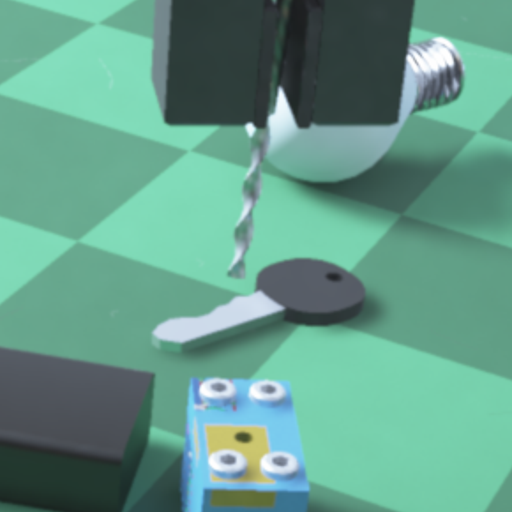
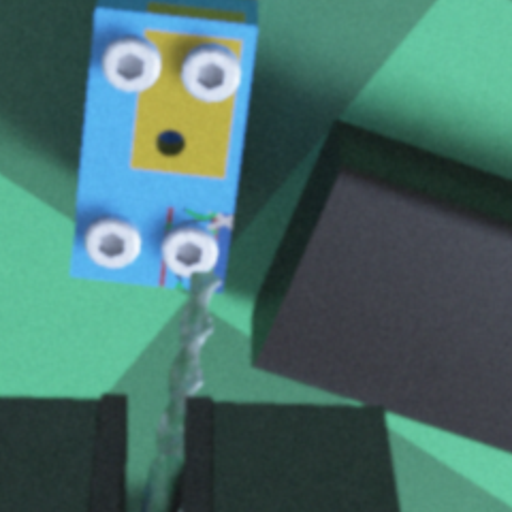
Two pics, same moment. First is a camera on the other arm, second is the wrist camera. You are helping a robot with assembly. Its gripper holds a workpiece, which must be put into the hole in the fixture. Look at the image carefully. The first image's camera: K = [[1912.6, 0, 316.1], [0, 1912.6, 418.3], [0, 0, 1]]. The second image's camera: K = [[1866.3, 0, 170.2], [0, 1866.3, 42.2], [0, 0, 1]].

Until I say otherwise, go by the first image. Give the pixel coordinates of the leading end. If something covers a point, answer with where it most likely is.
(235, 276)

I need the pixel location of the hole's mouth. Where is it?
(243, 437)

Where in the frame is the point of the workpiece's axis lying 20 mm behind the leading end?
(257, 158)

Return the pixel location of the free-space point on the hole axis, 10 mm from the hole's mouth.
(249, 387)

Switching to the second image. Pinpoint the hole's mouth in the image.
(170, 143)

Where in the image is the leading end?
(205, 277)

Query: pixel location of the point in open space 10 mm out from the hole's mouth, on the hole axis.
(165, 184)

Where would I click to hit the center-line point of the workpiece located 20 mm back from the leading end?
(180, 410)

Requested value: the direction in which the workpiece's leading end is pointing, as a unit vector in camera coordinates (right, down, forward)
[0.12, -0.44, 0.89]

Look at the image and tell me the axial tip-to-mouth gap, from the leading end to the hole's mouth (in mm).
31.8

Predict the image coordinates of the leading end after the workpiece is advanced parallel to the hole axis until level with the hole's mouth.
(213, 131)

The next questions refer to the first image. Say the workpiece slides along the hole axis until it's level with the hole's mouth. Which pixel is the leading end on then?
(217, 443)

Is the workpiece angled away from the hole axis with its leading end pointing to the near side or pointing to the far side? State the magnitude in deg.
5° to the near side

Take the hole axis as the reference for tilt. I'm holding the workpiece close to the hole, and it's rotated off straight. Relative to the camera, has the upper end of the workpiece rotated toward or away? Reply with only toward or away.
away

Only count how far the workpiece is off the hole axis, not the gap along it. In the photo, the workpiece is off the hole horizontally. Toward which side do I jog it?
The right side

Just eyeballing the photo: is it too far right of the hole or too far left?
It's too far left.

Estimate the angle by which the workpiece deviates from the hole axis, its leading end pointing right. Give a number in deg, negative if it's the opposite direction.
-4

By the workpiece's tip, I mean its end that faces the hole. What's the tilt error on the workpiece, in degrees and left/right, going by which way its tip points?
4° left

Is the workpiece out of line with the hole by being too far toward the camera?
Yes

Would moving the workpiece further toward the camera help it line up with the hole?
No
